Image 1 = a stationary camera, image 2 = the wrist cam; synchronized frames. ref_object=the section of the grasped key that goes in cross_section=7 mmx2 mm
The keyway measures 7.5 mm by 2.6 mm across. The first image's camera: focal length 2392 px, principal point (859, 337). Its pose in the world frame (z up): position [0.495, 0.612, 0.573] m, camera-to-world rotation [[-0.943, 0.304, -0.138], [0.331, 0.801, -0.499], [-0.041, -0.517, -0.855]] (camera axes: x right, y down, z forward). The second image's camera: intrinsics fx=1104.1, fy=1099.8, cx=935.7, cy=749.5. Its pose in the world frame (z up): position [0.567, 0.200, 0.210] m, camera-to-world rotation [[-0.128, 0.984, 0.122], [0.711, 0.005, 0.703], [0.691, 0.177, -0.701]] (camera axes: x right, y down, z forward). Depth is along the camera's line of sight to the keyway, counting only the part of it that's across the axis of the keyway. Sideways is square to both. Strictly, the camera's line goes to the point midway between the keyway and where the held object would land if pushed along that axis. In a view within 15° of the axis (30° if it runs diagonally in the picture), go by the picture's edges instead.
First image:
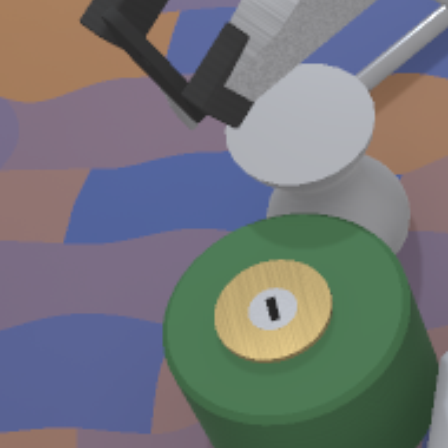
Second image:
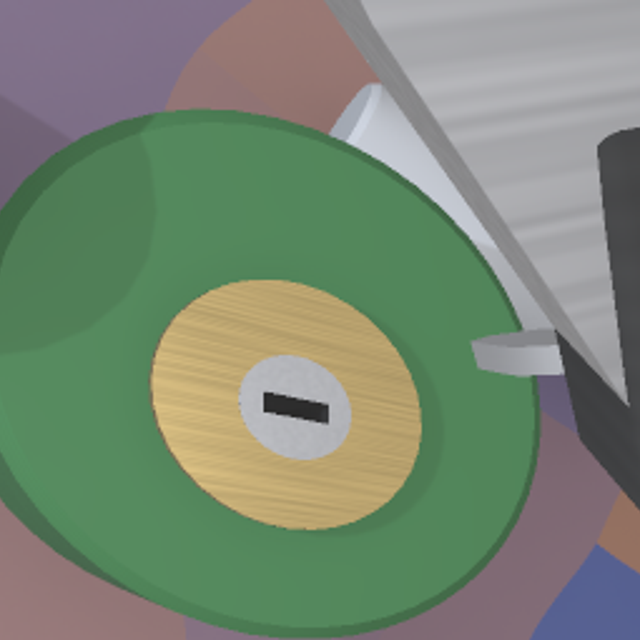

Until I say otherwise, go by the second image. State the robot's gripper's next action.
Tilt the grasped key's rear end 21.8 degrees left and 2.1 degrees up in the image, pivoting on its tip. Twist it 26.8 degrees clockwise, as seen from its rear end. Shift the grasped key 6.2 mm right and 1.0 mm down in the image. Then slide it straight in.
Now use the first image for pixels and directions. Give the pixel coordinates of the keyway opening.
(272, 309)
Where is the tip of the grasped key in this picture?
(187, 121)
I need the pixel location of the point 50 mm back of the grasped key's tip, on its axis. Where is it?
(150, 57)
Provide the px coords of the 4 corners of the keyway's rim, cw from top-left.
(265, 299), (274, 296), (280, 318), (271, 321)
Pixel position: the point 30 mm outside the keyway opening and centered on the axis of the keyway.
(243, 246)
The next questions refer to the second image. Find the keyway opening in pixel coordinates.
(296, 408)
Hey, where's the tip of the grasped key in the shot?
(484, 352)
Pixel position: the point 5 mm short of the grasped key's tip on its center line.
(533, 351)
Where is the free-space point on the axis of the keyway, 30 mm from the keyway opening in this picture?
(374, 397)
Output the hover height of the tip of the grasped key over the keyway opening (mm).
75.3 mm
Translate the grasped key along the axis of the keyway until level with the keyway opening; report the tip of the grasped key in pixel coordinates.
(240, 397)
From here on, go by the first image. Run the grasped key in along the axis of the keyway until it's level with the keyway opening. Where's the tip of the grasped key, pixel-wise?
(267, 290)
